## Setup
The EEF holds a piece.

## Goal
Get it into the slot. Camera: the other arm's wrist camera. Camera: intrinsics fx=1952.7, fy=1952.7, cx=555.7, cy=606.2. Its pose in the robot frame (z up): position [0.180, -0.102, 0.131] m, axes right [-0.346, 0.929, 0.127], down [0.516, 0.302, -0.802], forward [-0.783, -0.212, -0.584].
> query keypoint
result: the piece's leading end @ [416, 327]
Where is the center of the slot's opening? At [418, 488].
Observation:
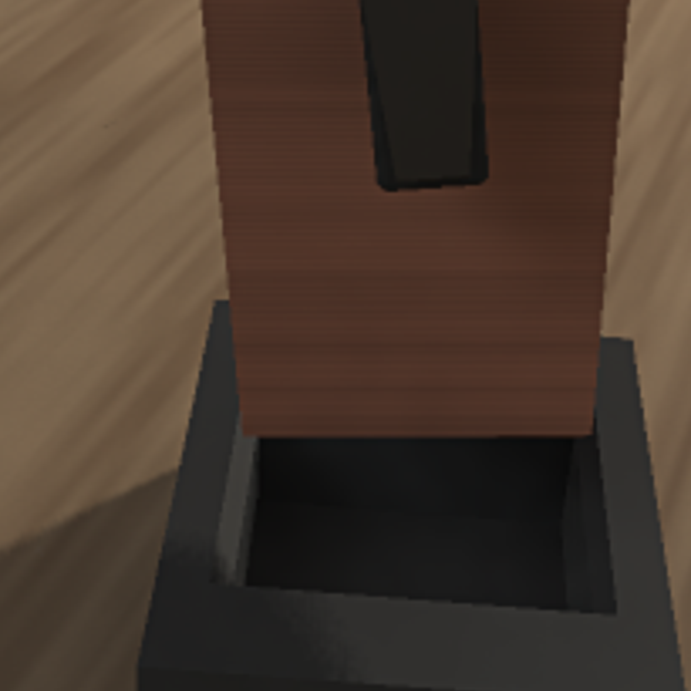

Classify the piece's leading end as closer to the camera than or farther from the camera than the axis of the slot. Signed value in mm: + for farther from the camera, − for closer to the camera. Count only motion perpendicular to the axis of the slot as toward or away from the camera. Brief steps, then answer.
Bottom at [416, 327], slot at [418, 488]
Gap along the axis ≈ 17.1 mm
Pushed straight in, it lands at [402, 472]
Its miss has a component of 14.5 px farther from the camera
Scale that way ≈ 5.2 px/mm
Offset = 14.5 / 5.2 = 2.8 mm
Final answer: 2.8

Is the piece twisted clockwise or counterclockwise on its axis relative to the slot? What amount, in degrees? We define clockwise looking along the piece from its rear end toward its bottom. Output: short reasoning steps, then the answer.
Across its bottom, its midline runs from [258, 326] to [573, 327]
Matched to the slot, that would run from [258, 323] to [573, 330]
So it's rolled about 2° counterclockwise
Final answer: counterclockwise, 2 deg

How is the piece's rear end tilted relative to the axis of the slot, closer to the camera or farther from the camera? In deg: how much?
closer, 12 deg

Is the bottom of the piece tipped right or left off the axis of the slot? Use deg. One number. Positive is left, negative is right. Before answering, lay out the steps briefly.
Bottom at [416, 327]
10 mm back along its center line: [416, 246]
If it were straight, that would be at [425, 235]
The difference has a component of 7.9 px left
At about 10.48 px/mm, that's 7.9 / 10.48 = 0.8 mm
Its rear end leans asin(0.8 / 10) = 5° that way, so its bottom points right
Final answer: -5

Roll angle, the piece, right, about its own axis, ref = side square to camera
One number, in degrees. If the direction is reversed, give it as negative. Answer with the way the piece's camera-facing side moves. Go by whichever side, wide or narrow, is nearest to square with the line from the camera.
0

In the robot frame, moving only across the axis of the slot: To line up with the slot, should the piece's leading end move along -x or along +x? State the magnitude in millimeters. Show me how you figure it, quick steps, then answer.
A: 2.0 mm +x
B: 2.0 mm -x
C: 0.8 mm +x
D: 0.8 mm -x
Move right ≈ 1.8 mm, along [-0.36, 0.93, 0.00]
Move farther from the camera ≈ -2.8 mm, along [-0.93, -0.36, 0.00]
x: 1.8 × -0.36 + -2.8 × -0.93 = 2.0 mm
Final answer: A

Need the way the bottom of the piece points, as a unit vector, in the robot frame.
[-0.23, -0.01, -0.97]

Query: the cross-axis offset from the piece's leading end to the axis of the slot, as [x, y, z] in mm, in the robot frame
[2.0, 2.7, 0.0]

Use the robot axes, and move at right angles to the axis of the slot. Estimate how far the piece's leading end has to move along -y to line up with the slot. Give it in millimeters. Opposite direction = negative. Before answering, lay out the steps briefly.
Move right ≈ 1.8 mm, along [-0.36, 0.93, 0.00]
Move farther from the camera ≈ -2.8 mm, along [-0.93, -0.36, 0.00]
y: 1.8 × 0.93 + -2.8 × -0.36 = 2.7 mm
Final answer: -2.7
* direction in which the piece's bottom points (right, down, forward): [-0.05, 0.66, 0.75]
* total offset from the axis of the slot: 3.3 mm
